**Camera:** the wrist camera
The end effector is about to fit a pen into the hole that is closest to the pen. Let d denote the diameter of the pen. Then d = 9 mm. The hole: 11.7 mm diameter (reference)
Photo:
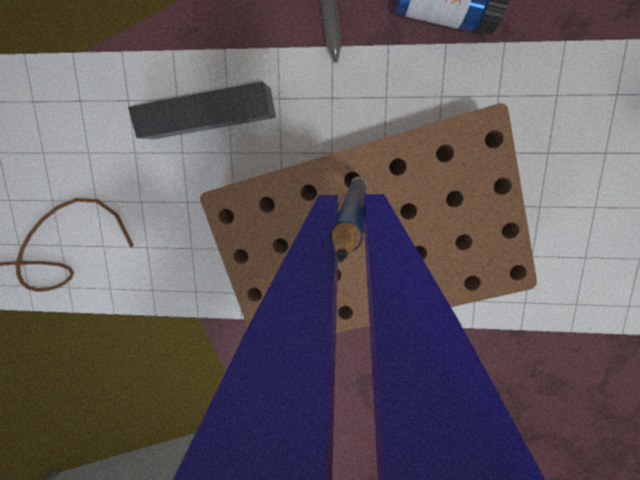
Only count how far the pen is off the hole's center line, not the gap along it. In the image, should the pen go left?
Yes
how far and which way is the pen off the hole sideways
4 mm right
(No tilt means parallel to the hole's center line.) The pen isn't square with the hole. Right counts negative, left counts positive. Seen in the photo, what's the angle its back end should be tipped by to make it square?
-3°
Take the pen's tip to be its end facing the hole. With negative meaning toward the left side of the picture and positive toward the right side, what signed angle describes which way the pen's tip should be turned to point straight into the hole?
-3°
